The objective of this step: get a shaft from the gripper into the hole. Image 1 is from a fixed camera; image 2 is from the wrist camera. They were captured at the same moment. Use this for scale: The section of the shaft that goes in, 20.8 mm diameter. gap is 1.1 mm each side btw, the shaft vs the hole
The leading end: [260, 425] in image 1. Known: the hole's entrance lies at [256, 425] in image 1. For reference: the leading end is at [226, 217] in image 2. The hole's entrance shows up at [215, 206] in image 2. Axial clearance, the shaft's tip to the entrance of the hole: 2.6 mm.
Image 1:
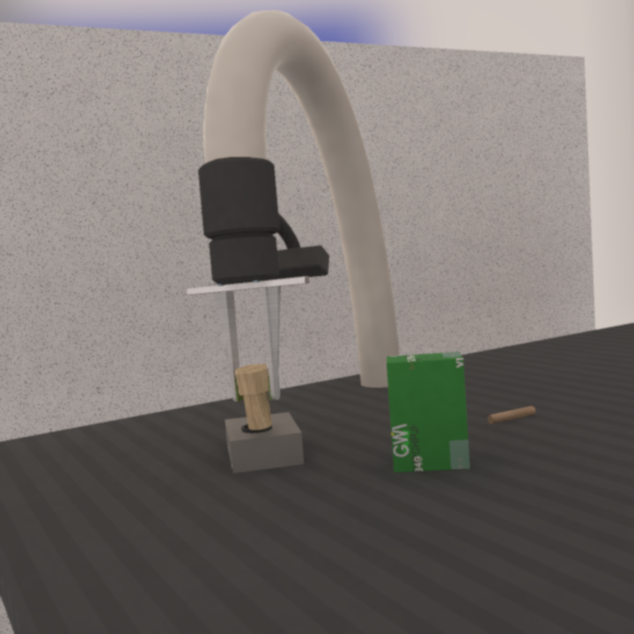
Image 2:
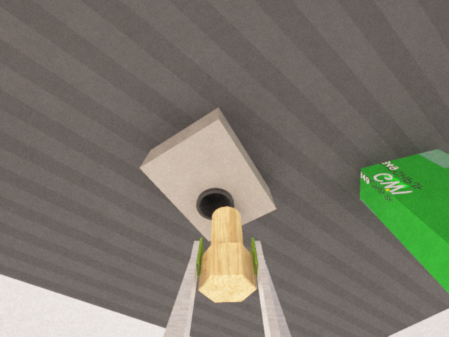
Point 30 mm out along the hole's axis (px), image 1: [253, 392]
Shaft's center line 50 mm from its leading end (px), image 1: [251, 370]
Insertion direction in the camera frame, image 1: [0.08, 0.99, 0.11]
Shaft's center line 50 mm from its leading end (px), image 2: [227, 285]
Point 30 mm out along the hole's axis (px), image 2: [215, 237]
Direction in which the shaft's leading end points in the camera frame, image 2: [-0.01, -0.57, 0.82]
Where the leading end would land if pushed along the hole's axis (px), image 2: [226, 214]
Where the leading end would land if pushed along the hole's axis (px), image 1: [260, 428]

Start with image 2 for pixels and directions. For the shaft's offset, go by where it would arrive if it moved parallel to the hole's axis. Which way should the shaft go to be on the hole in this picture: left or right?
left

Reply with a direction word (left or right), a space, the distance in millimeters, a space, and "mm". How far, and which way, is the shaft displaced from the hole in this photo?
right 8.0 mm

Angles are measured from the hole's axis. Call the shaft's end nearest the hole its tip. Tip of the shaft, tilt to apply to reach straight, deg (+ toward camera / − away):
-5°

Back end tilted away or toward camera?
away

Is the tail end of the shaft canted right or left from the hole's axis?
Left

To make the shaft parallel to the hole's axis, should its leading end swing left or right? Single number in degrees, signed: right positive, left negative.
-2

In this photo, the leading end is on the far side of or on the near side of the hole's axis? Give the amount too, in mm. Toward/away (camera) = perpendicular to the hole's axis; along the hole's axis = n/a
Far side, 8.5 mm
